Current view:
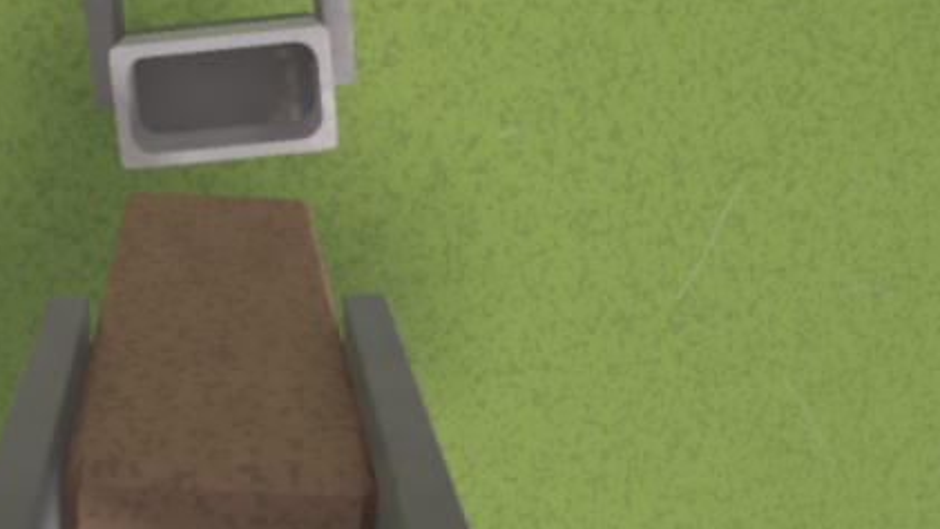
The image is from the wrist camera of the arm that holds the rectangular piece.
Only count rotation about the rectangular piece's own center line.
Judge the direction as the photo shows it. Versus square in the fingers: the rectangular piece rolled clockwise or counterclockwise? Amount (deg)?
3° clockwise
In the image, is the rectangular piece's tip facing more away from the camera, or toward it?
away
